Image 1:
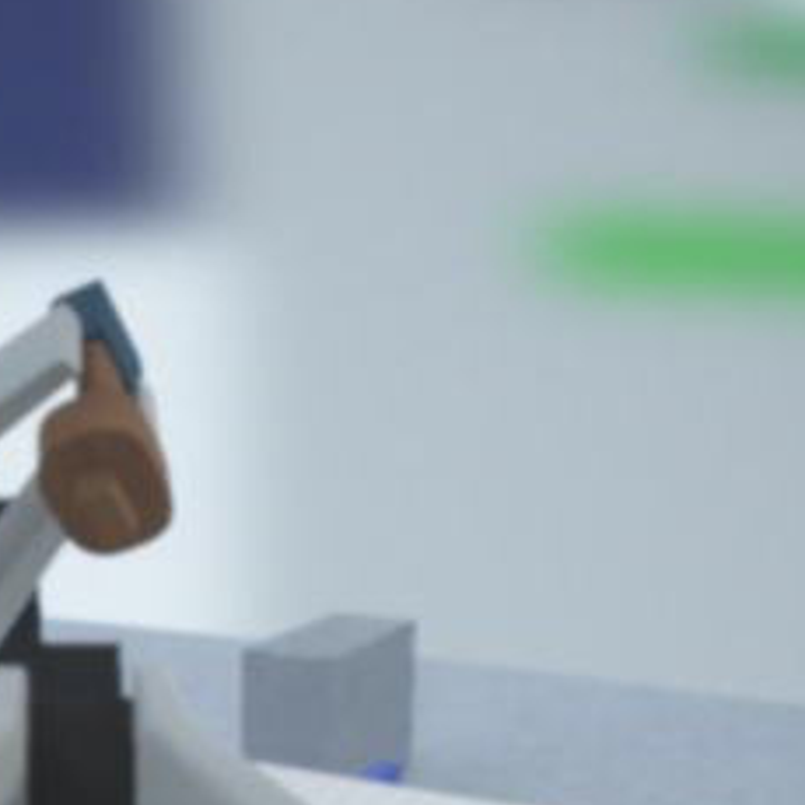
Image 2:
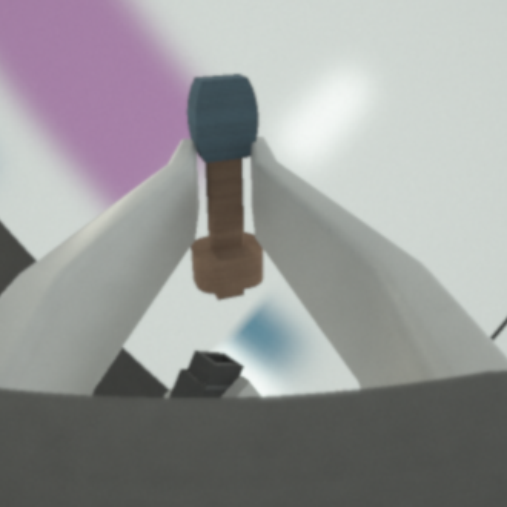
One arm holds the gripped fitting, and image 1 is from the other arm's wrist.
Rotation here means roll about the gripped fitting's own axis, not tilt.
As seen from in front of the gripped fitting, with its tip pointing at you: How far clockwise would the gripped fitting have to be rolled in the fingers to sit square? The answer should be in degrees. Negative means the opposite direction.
-17
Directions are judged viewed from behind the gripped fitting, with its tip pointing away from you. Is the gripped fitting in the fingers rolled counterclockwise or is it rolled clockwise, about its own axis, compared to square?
Counterclockwise
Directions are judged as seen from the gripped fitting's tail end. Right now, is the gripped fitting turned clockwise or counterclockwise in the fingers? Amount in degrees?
17° counterclockwise
